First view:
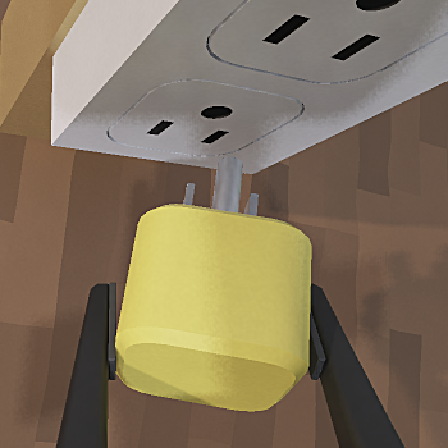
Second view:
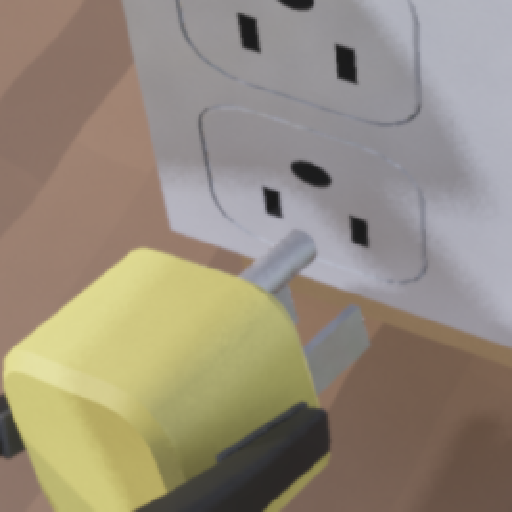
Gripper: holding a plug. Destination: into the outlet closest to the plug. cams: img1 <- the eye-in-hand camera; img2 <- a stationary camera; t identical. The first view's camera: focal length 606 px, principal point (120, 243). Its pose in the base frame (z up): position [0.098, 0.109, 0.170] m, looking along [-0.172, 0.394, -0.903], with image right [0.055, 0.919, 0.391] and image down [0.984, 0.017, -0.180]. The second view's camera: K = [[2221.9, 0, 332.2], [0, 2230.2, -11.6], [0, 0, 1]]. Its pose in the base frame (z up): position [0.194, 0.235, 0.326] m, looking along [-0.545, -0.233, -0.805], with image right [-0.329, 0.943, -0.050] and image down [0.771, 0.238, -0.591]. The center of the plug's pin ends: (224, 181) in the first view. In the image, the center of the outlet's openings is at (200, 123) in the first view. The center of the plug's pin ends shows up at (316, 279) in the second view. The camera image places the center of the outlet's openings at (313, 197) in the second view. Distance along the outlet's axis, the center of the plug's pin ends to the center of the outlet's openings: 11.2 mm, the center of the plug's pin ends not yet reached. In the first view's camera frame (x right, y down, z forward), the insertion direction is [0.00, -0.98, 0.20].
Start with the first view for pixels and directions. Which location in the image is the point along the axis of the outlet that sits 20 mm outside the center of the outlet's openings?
(203, 222)

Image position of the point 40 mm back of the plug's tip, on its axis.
(202, 376)

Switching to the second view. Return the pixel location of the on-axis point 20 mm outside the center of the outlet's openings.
(252, 323)

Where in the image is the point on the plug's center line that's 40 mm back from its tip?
(100, 472)

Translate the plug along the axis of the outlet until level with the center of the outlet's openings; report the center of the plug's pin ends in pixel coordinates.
(349, 209)

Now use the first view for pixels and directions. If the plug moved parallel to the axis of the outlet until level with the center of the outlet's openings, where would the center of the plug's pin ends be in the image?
(222, 127)

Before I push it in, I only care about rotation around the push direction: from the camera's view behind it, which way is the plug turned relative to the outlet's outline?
Counterclockwise

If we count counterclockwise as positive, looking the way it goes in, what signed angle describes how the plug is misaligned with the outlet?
23°

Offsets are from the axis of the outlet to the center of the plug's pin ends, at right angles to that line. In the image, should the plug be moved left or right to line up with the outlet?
Left

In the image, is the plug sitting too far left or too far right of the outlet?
Right

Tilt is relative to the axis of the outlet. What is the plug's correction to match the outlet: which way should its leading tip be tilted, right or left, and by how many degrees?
Left, 7 degrees

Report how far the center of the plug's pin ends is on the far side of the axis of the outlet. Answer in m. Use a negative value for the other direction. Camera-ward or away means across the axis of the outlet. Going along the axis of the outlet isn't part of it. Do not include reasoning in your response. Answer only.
+0.0028

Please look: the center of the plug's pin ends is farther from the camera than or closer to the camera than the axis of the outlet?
Farther

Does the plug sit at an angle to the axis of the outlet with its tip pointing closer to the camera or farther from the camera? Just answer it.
Farther
